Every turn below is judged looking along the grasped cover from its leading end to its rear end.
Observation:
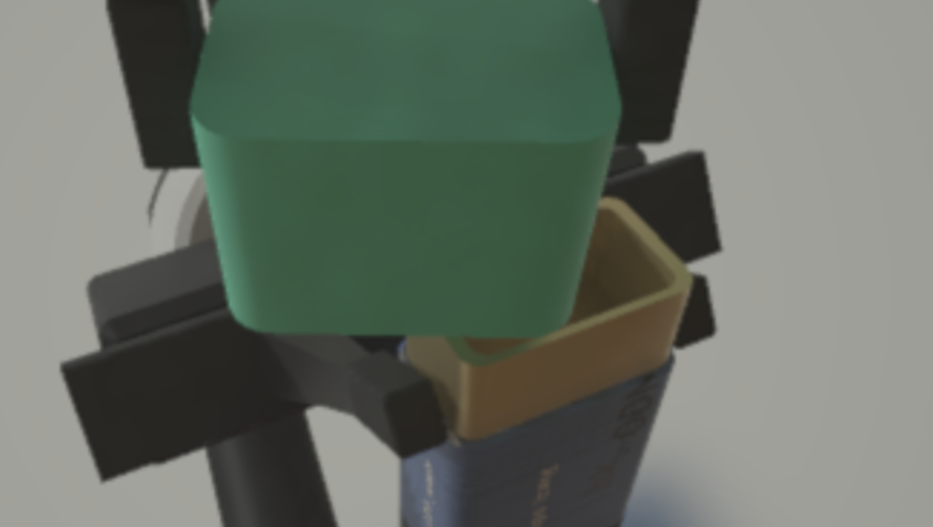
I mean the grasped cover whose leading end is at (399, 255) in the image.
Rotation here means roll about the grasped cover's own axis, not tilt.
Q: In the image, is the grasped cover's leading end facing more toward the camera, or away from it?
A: away

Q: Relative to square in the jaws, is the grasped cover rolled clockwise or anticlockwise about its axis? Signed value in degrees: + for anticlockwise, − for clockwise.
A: 4
